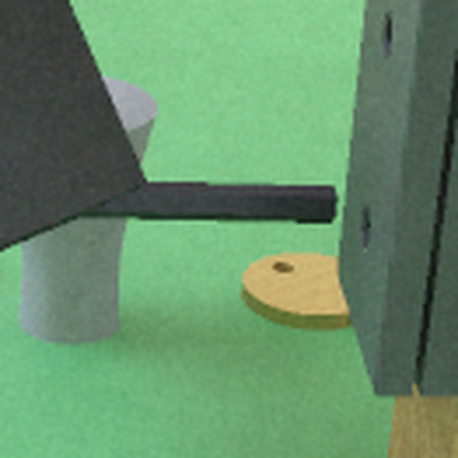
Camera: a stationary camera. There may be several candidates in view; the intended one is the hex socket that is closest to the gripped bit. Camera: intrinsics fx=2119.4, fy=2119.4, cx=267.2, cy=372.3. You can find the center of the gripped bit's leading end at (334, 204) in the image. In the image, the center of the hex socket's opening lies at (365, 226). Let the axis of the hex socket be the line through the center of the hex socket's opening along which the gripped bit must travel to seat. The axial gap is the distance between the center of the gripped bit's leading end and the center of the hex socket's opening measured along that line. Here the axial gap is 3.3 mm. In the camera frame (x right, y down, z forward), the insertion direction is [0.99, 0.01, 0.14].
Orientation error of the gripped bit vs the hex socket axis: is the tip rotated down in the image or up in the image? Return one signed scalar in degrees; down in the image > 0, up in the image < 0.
0.0

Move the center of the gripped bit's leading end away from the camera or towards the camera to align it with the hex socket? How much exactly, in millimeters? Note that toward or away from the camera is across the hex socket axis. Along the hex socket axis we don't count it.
Hard to tell from this view: somewhere between 12 mm towards and 1 mm towards. I'd look again from closer, or from another side.

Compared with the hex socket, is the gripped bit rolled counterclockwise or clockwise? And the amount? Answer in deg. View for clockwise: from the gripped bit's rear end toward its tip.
Can't tell exactly from this view: somewhere between 6.0 degrees clockwise and 37.0 degrees counterclockwise. I'd look again from closer, or from another side.
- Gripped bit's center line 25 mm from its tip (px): (151, 200)
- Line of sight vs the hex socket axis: 79.5 degrees
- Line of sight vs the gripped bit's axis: 75.6 degrees
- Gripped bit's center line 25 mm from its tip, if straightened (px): (149, 200)
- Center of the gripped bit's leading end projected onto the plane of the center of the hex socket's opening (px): (358, 205)
